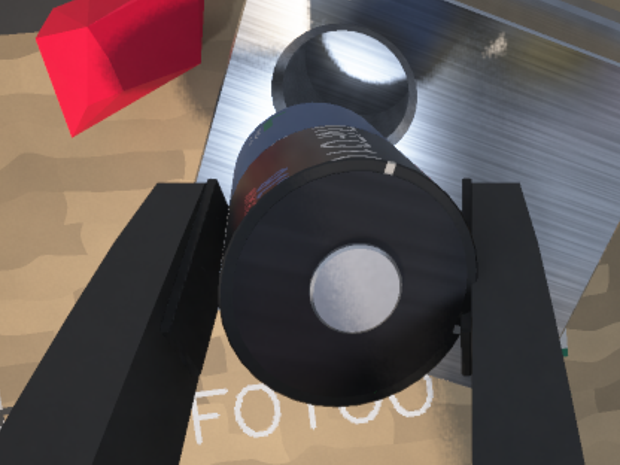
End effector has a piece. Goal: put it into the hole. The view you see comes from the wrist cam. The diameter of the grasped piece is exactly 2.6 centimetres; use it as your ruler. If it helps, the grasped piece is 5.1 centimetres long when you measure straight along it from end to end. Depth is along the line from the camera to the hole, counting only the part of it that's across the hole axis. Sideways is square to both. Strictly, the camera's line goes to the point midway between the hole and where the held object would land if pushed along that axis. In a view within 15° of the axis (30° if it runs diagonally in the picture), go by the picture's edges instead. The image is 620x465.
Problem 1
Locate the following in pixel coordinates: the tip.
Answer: [314, 179]

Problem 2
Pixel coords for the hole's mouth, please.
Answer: [344, 95]

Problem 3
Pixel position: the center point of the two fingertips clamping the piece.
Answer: [345, 204]

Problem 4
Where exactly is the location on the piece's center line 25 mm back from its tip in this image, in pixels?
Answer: [330, 219]

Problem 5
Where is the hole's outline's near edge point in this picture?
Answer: [371, 40]

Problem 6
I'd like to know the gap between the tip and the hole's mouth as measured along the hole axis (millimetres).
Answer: 36.9 mm

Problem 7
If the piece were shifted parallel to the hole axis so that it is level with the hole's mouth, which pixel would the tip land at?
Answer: [350, 104]

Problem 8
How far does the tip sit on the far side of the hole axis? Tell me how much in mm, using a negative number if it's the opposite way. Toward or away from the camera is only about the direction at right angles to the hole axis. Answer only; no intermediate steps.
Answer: 1.4

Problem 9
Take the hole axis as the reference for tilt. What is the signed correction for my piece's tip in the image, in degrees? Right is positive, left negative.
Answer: 9°

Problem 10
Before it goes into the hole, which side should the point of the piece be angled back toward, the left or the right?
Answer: It should be angled back toward the right.

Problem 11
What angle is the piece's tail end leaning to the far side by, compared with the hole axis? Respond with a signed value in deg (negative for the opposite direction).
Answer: -19

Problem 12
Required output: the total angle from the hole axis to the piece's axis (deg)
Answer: 21°
